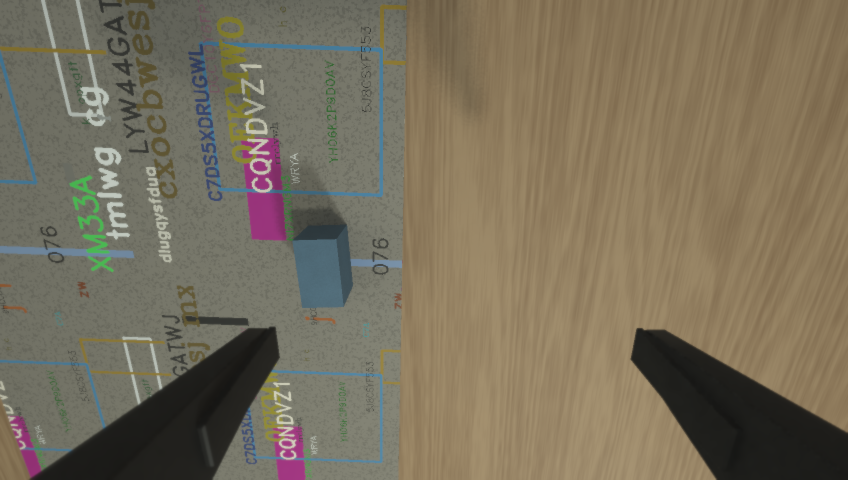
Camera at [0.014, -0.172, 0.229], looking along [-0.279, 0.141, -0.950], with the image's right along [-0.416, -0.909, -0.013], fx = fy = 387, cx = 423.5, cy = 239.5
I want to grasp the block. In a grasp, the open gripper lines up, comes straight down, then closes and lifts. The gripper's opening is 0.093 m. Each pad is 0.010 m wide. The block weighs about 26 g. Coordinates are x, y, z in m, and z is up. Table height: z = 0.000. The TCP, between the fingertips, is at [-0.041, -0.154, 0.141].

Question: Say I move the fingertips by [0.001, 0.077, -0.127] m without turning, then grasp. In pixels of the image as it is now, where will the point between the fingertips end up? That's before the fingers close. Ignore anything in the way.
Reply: [323, 268]

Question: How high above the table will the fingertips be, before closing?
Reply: 0.015 m

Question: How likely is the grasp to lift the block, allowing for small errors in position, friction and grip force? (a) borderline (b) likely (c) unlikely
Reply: b
